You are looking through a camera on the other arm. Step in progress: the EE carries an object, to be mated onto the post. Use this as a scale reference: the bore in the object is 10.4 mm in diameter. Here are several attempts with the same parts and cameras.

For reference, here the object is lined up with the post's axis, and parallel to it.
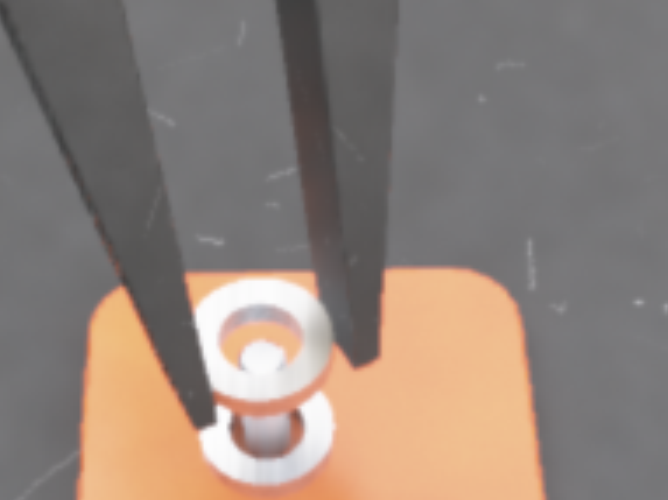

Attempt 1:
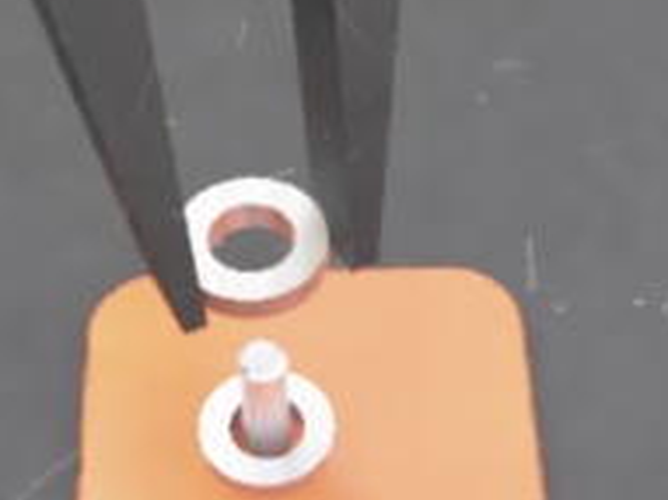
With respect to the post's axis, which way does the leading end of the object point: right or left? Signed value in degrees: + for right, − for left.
1

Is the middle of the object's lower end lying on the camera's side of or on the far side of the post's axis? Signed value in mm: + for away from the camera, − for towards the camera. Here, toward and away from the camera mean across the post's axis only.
5.3

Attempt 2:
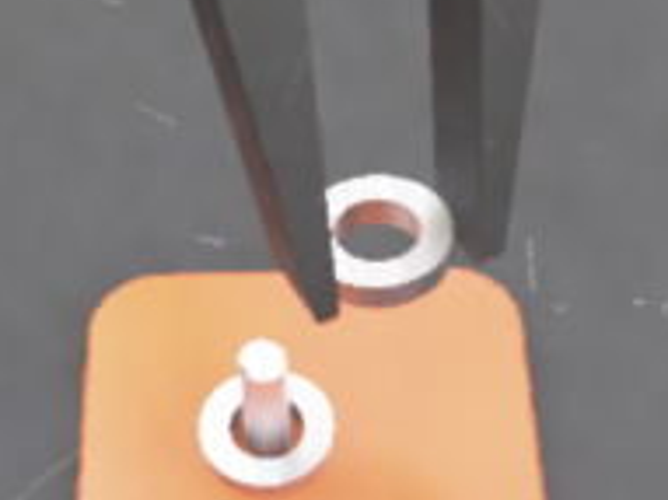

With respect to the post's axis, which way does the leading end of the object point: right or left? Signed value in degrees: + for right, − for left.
2

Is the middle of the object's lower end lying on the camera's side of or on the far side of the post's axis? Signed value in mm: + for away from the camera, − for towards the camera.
6.4

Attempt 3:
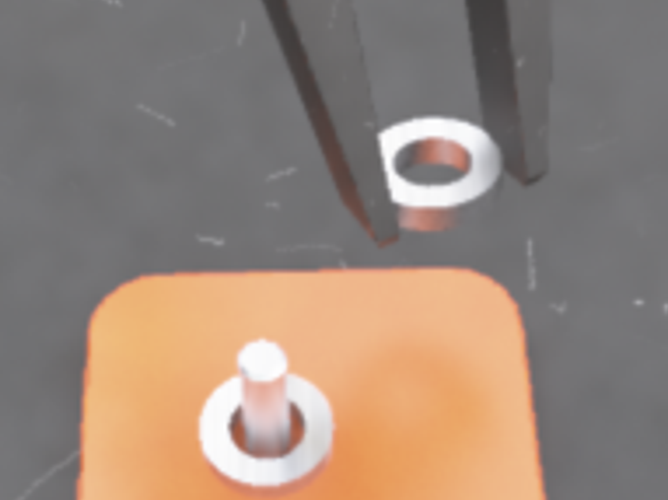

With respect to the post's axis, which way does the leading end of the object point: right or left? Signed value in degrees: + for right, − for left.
4

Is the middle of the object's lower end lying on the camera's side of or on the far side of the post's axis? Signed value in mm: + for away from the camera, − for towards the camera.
24.1

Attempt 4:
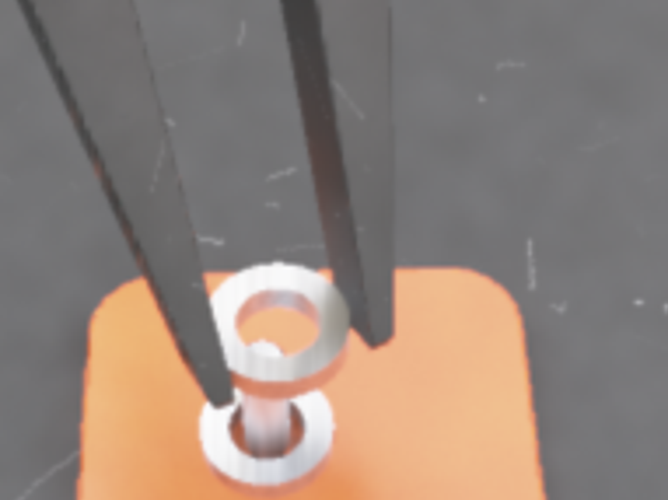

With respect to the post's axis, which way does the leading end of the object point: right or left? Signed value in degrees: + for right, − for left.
-1

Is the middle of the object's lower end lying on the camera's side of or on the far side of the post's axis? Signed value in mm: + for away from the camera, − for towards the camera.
1.9

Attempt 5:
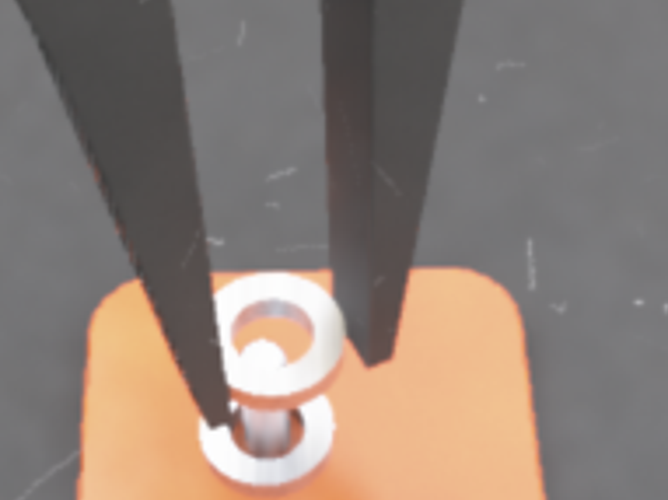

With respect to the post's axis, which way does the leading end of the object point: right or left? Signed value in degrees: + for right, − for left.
-1

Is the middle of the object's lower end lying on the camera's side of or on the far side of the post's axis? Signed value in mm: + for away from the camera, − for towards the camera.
0.6

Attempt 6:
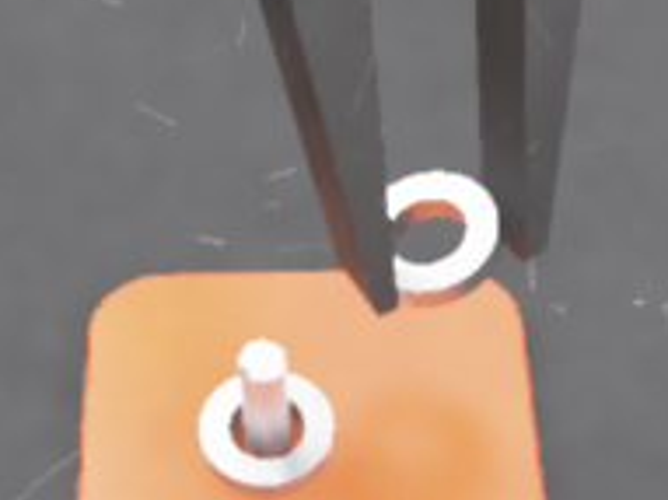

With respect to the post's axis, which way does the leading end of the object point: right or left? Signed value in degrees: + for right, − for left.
15

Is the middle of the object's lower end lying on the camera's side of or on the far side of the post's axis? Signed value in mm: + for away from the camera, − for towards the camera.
15.5

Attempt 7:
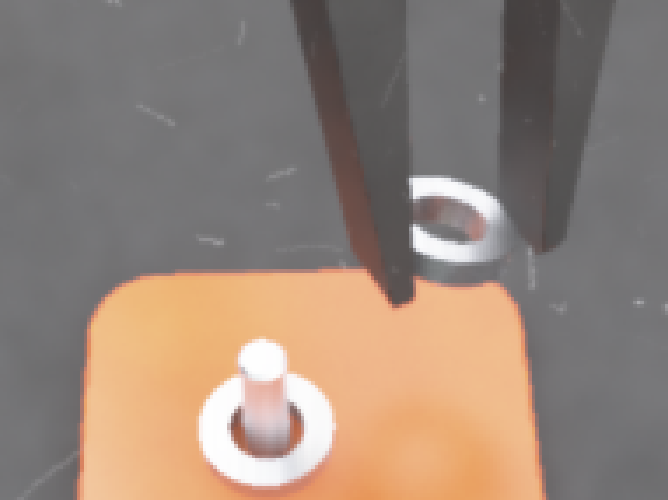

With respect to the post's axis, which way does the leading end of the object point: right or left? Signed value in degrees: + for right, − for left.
-10

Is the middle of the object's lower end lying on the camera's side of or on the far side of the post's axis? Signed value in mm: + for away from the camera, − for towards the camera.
13.5
